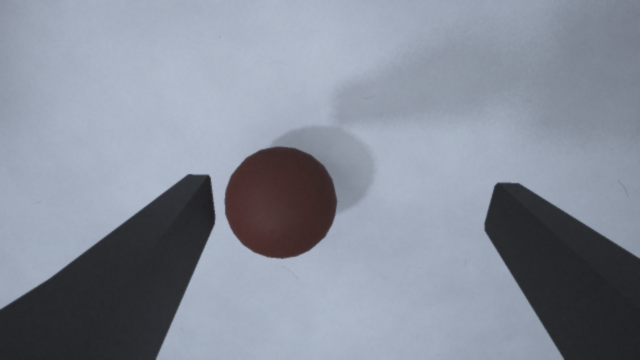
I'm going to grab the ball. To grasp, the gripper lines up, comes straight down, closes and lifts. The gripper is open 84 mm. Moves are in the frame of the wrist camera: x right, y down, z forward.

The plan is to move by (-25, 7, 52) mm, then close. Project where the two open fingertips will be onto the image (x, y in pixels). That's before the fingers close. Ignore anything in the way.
(192, 207) and (380, 212)

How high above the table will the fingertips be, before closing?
27 mm

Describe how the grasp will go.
It's held firmly, and lifts cleanly.

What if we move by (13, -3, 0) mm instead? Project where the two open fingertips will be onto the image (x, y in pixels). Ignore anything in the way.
(254, 187) and (530, 195)

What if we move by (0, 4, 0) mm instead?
(213, 209) and (489, 217)
